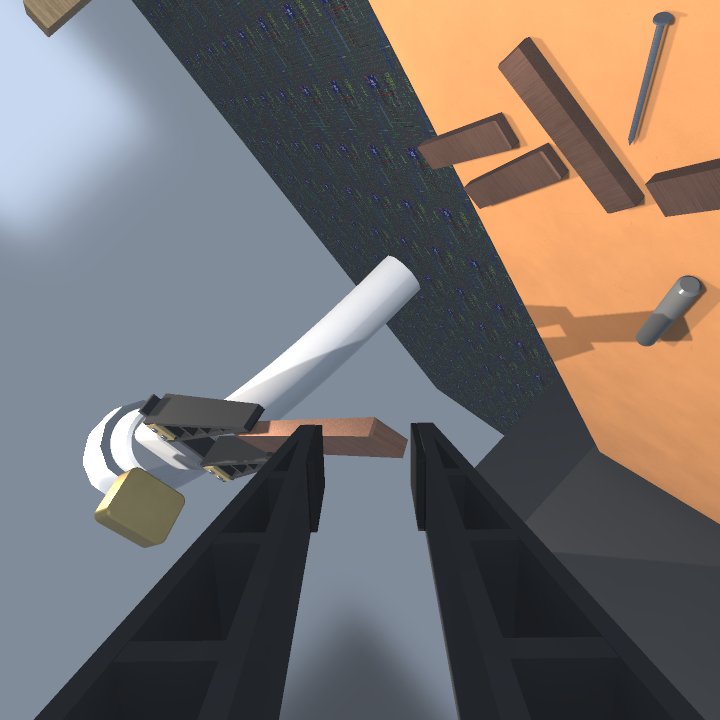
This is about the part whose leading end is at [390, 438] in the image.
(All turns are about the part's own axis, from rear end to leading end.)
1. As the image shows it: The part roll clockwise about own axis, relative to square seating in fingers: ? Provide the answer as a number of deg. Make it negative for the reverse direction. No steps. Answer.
-11
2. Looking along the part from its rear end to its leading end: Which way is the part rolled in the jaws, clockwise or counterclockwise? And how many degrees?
11 degrees clockwise
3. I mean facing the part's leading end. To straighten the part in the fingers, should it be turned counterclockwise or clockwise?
Clockwise
